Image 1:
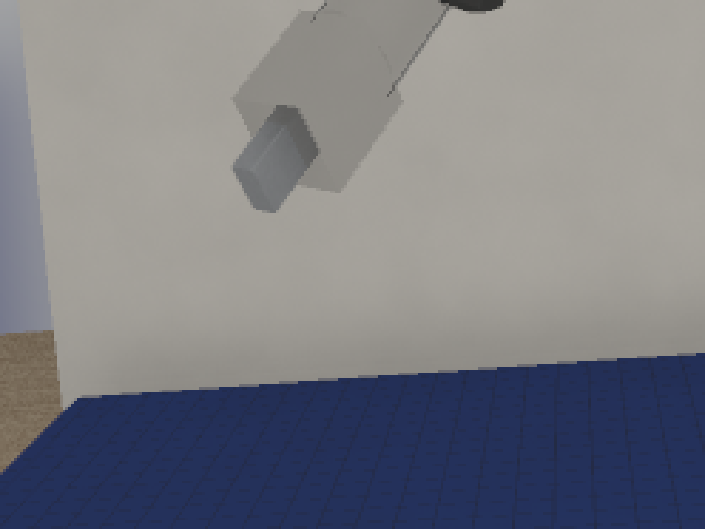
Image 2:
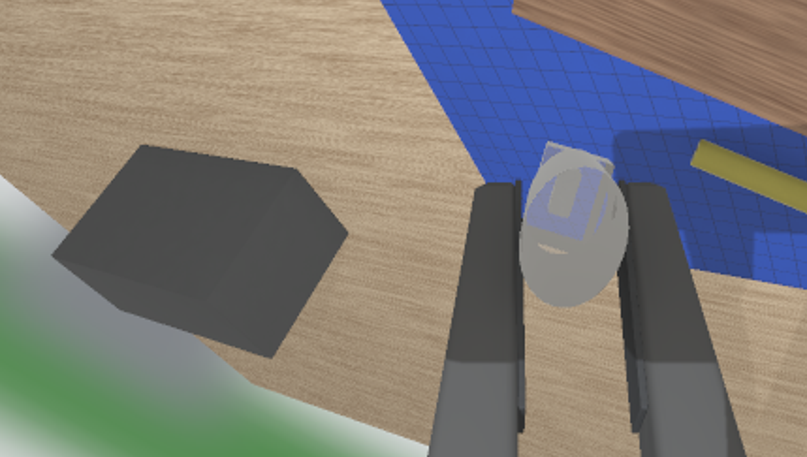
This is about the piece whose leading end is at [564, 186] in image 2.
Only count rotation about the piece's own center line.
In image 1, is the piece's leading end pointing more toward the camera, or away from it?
toward
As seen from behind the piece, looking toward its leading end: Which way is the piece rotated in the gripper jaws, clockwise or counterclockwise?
clockwise
